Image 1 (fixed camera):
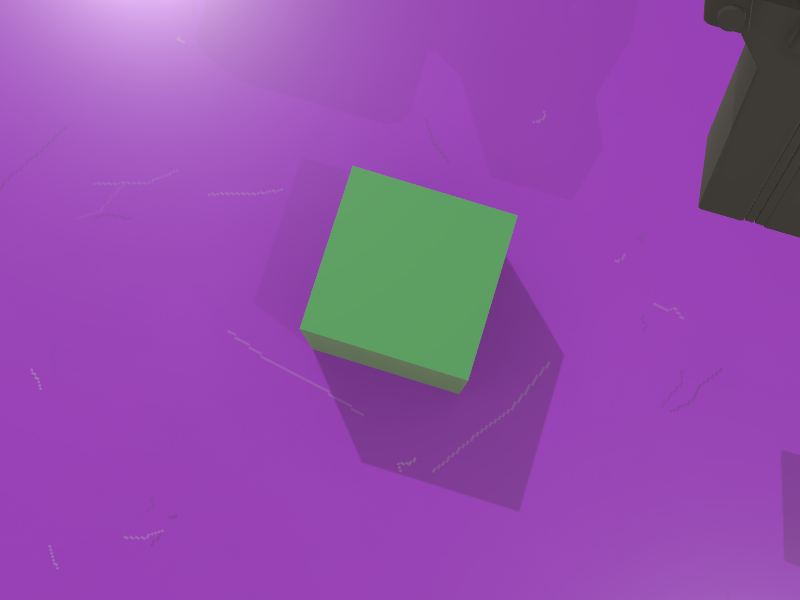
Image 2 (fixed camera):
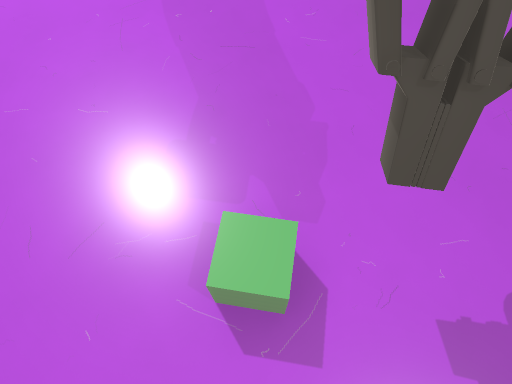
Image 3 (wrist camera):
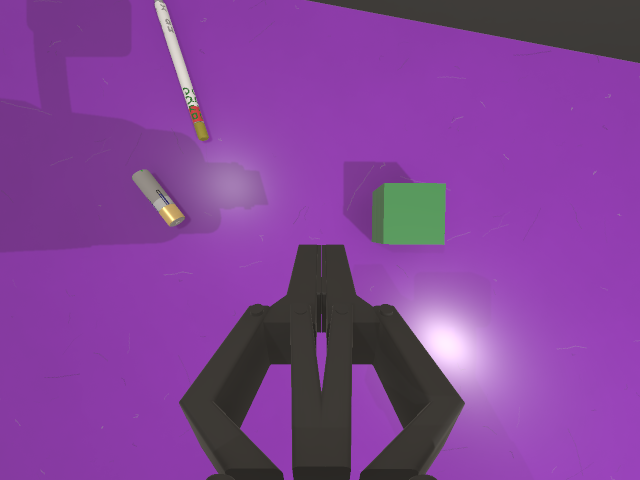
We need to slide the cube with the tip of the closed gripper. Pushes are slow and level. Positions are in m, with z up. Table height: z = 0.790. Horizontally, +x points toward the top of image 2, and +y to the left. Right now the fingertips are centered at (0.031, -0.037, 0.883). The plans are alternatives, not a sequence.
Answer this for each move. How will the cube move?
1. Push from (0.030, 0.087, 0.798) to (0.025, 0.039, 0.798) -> It slides, and turns clockwise by about 25° (seen from above).
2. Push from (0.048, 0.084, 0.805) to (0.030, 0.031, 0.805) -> It slides, and turns clockwise by about 40° (seen from above).
